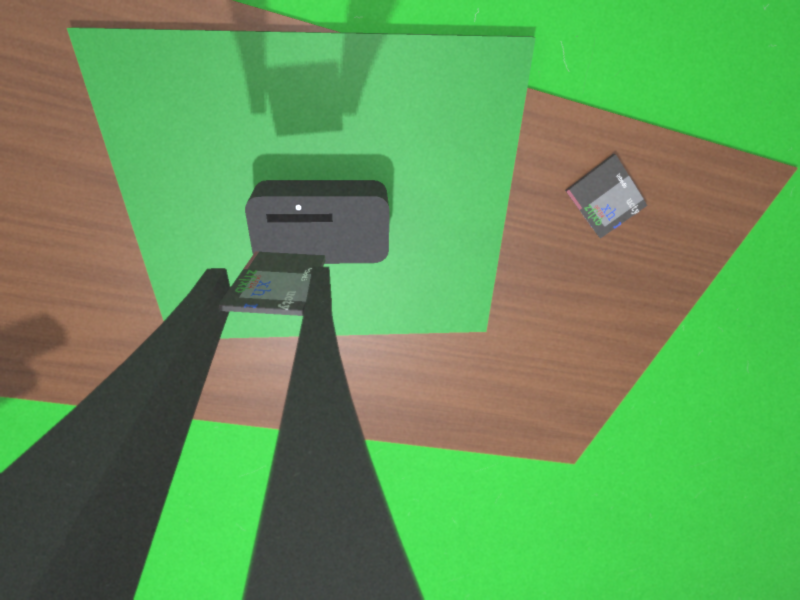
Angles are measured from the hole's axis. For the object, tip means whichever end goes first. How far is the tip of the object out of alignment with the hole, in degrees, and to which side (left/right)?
8 degrees, right

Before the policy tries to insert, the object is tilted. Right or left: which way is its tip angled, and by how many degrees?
Right, 8 degrees

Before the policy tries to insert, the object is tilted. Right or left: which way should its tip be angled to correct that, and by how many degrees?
Left, 8 degrees
